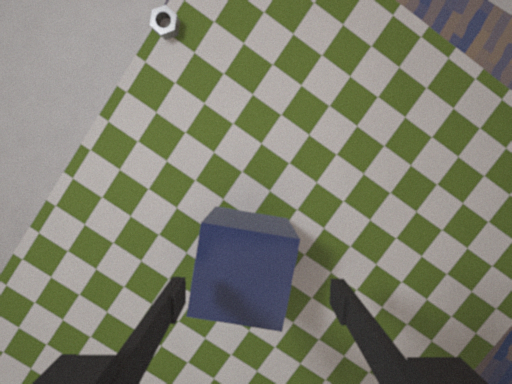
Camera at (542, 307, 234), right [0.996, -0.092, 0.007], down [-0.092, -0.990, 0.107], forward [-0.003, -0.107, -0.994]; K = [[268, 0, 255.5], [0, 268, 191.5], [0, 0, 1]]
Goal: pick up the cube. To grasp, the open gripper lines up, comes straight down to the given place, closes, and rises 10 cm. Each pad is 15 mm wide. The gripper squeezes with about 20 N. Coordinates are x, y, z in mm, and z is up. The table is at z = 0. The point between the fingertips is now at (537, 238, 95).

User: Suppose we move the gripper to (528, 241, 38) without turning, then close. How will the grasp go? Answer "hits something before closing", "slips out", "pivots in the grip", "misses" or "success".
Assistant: success

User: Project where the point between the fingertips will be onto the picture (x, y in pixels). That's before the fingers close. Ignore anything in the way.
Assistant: (244, 252)
